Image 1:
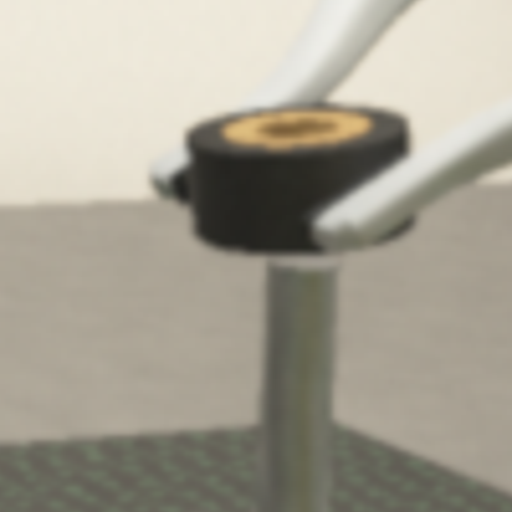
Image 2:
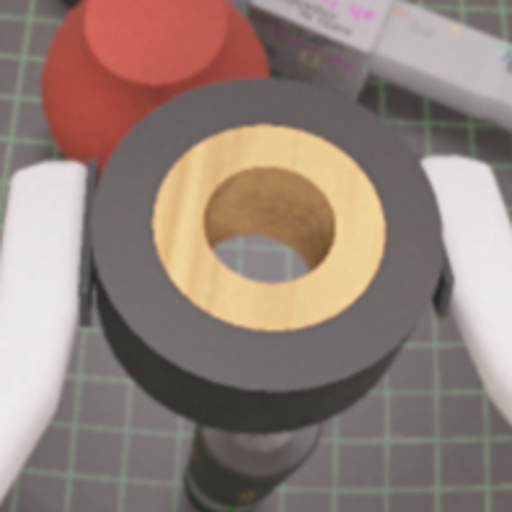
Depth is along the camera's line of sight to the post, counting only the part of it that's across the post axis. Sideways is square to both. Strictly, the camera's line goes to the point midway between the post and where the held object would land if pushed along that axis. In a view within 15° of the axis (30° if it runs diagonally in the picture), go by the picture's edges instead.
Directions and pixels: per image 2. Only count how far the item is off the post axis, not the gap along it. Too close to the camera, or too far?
Too far.
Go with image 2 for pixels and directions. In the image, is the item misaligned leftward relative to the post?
Yes
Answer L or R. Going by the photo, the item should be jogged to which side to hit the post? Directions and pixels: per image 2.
R
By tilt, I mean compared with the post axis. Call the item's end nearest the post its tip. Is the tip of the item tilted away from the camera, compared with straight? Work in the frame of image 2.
No
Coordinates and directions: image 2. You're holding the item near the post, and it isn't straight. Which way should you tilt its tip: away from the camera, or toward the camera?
away
